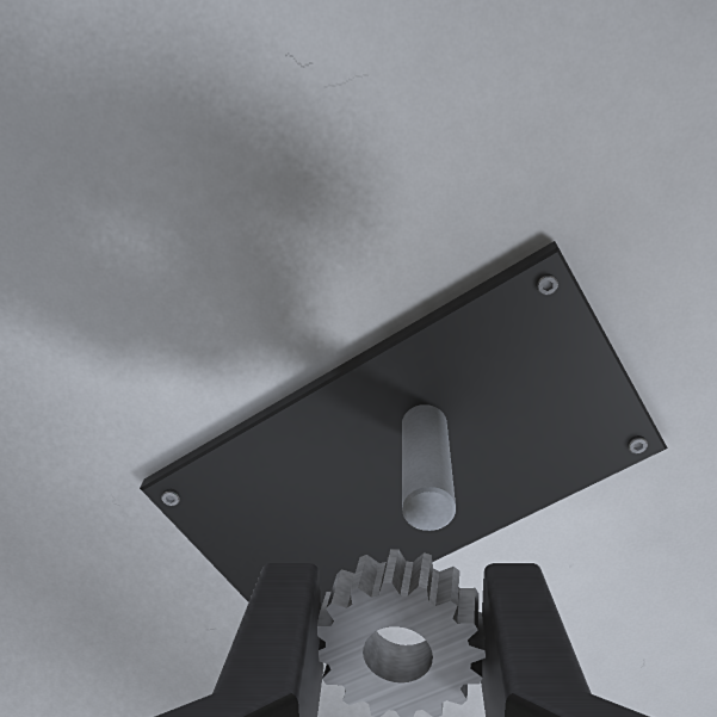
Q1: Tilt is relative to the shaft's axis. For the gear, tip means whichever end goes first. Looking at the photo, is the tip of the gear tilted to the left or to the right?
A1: To the right.
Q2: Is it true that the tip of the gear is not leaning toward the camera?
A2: Yes
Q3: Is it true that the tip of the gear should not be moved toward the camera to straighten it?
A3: No
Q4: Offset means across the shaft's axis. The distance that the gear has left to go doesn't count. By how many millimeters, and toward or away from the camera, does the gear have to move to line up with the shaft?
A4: 2.1 mm toward the camera.
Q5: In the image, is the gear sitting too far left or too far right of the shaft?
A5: Left
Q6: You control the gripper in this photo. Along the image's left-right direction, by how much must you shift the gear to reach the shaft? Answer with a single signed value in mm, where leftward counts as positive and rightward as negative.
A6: -5.0 mm
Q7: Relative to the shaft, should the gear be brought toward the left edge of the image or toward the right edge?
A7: It should be brought toward the right edge.
